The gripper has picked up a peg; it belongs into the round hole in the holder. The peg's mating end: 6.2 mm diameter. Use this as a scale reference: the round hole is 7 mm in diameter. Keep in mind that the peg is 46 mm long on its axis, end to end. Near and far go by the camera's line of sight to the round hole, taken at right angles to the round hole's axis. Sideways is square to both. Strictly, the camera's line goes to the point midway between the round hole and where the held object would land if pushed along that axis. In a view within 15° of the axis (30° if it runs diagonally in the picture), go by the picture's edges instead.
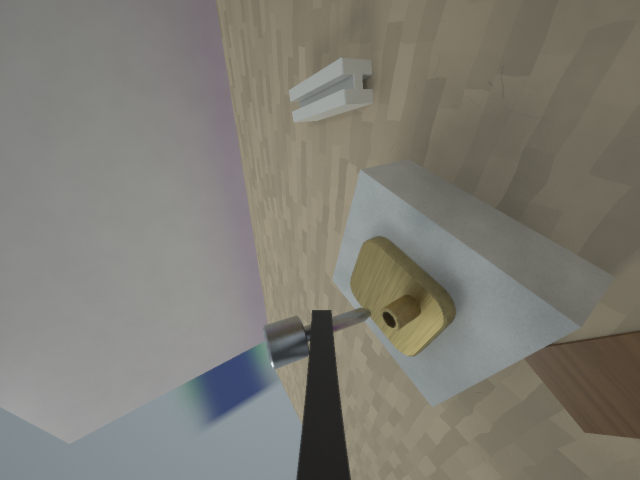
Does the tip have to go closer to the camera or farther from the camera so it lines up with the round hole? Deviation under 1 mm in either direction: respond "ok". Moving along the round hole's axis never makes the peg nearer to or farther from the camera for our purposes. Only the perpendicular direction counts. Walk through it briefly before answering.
Tip at (369, 312), round hole at (389, 319)
Gap along the axis ≈ 0.4 mm
Pushed straight in, it lands at (369, 311)
Its miss has a component of 11.6 px farther from the camera
Scale that way ≈ 1.25 px/mm
Offset = 11.6 / 1.25 = 9.3 mm
Answer: closer

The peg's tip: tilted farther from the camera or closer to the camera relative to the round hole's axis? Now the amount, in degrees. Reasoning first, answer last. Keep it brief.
Tip at (369, 312)
30 mm back along its center line: (306, 333)
If it were straight, that would be at (312, 345)
The difference has a component of 1.6 px farther from the camera
At about 0.74 px/mm, that's 1.6 / 0.74 = 2.2 mm
Its rear end leans asin(2.2 / 30) = 4° that way, so its tip points closer to the camera
Answer: 4 degrees closer

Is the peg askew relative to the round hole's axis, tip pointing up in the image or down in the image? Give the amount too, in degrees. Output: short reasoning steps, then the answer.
Tip at (369, 312)
30 mm back along its center line: (306, 333)
If it were straight, that would be at (312, 345)
The difference has a component of 13.8 px up in the image
At about 2.65 px/mm, that's 13.8 / 2.65 = 5.2 mm
Its rear end leans asin(5.2 / 30) = 10° that way, so its tip points down in the image
Answer: 10 degrees down

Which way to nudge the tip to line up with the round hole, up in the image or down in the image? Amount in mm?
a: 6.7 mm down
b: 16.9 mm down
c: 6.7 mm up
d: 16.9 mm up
a
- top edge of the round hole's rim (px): (383, 312)
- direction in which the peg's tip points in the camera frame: [0.92, -0.20, 0.33]
